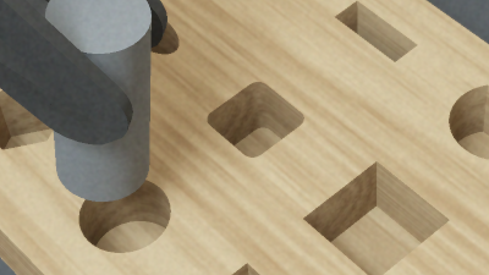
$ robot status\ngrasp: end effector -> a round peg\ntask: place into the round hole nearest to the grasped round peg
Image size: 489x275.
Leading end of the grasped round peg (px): (102, 164)
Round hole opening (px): (124, 214)
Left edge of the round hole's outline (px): (79, 226)
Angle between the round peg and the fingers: 43°
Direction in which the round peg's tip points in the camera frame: [-0.07, 0.60, 0.80]
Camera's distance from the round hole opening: 32.0 cm

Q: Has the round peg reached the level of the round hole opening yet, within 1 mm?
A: No
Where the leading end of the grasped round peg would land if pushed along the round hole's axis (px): (111, 196)
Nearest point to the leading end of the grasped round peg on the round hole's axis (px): (116, 183)
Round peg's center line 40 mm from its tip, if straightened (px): (71, 45)

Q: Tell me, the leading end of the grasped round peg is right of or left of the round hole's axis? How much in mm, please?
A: Left, 2.0 mm

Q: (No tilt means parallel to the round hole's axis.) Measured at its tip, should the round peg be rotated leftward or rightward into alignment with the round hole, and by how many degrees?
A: Rightward, 8°

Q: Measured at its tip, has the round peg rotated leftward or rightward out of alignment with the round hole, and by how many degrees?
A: Leftward, 8°

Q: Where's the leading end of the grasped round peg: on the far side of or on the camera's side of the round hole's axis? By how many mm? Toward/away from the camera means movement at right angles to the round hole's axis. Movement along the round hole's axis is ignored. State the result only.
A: Far side, 6.1 mm

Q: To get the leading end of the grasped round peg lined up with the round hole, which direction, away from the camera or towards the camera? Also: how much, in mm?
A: Towards, 6.1 mm
